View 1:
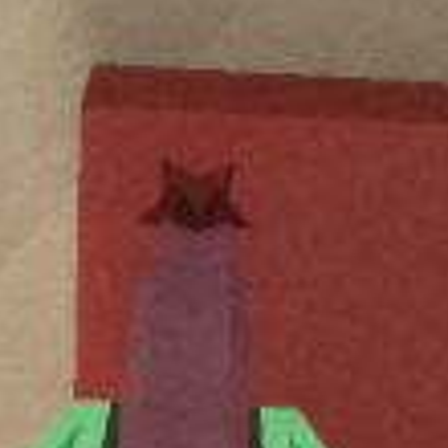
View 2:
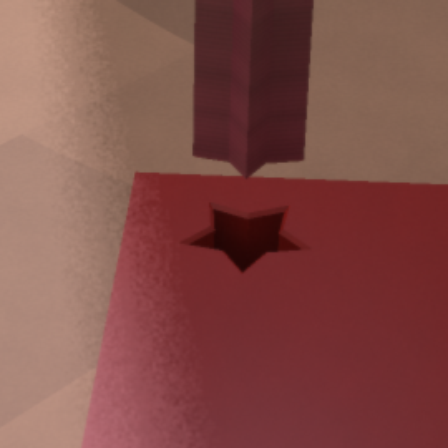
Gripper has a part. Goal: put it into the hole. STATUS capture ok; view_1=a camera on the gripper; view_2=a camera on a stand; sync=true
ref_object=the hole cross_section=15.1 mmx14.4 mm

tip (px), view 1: (193, 260)
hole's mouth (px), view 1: (196, 209)
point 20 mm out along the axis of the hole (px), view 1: (192, 279)
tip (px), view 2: (249, 150)
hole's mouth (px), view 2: (246, 234)
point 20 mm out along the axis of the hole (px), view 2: (251, 95)
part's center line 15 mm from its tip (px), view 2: (253, 40)
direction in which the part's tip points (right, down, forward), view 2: [0.04, 0.75, 0.66]
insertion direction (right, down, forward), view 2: [0.04, 0.75, 0.66]
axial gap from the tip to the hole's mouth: 13.0 mm
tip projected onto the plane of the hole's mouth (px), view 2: (245, 238)
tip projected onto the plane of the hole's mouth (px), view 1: (196, 216)
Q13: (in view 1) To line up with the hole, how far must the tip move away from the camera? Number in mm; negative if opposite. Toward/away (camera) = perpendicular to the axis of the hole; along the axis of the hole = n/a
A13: -1.1
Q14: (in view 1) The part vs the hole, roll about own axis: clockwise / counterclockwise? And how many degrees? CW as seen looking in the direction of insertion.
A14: 0.0°
